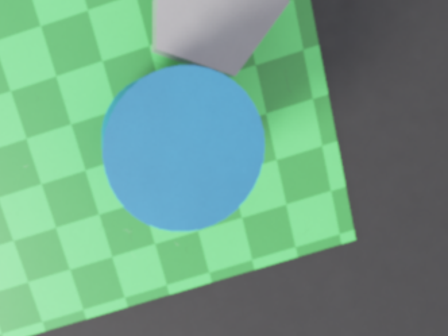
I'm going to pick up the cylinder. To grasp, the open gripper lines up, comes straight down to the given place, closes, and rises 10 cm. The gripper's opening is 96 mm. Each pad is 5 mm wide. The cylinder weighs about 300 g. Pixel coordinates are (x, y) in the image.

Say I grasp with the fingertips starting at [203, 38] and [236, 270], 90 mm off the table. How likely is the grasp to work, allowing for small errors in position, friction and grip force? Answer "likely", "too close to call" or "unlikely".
too close to call
